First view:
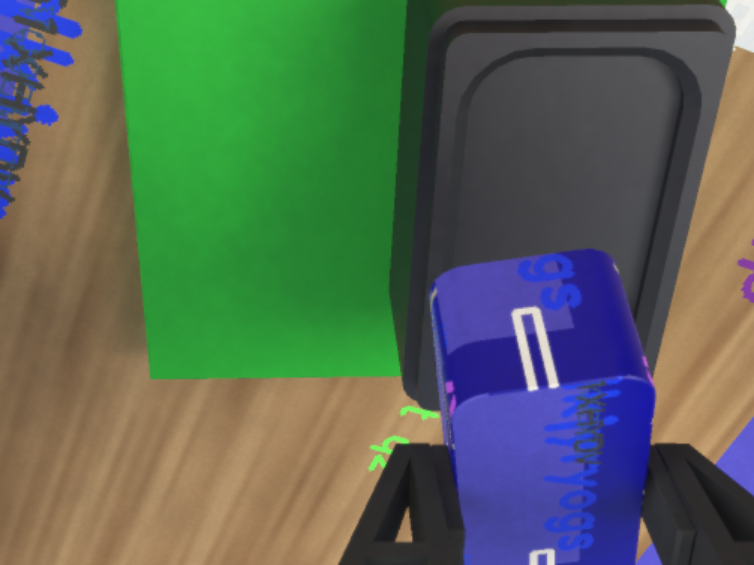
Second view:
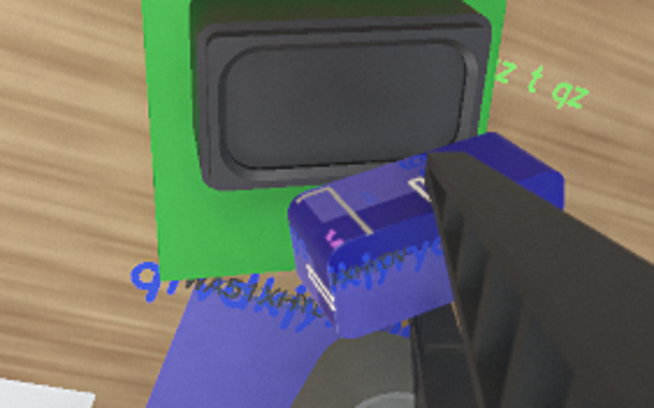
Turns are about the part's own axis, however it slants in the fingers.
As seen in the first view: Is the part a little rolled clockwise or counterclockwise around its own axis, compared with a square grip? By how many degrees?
counterclockwise, 9°

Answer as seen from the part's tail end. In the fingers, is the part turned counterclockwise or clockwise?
counterclockwise
